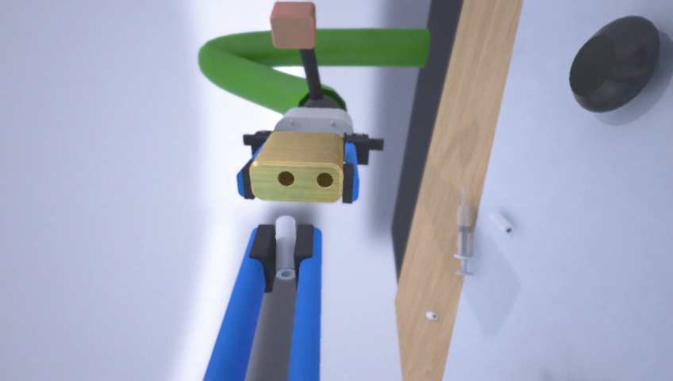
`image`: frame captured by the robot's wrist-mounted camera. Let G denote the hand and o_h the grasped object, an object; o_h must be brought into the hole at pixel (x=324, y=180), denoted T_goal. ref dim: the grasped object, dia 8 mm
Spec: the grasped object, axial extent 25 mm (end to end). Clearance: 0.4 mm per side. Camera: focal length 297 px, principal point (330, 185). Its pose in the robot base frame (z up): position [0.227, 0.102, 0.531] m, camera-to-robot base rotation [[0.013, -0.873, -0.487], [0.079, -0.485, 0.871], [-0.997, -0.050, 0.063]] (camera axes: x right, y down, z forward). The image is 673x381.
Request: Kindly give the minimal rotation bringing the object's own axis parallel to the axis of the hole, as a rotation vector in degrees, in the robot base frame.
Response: [-9, -1, 14]

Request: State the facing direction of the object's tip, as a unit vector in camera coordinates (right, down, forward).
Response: [-0.12, -0.68, 0.73]

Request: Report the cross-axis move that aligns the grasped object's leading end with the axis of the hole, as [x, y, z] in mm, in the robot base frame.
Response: [0.8, 0.6, -14.7]

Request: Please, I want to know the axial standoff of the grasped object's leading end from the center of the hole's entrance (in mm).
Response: 36.7

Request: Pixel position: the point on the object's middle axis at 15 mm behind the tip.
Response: (286, 251)

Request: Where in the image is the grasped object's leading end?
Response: (285, 221)

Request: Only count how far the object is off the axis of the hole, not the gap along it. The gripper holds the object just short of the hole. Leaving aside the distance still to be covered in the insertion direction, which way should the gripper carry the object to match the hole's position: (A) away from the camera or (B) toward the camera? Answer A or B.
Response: B

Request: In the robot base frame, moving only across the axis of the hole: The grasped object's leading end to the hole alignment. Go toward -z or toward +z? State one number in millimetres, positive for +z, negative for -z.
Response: -14.7

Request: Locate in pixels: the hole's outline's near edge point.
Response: (326, 173)

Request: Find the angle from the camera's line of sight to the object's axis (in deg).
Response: 49

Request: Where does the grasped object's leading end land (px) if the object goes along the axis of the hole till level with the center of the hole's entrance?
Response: (297, 181)

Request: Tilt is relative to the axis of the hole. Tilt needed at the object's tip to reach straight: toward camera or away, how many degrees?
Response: Away, 12°

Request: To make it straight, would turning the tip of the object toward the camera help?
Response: No

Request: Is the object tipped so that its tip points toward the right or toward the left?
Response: Its tip points toward the left.

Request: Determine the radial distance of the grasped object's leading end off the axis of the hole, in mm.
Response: 14.7
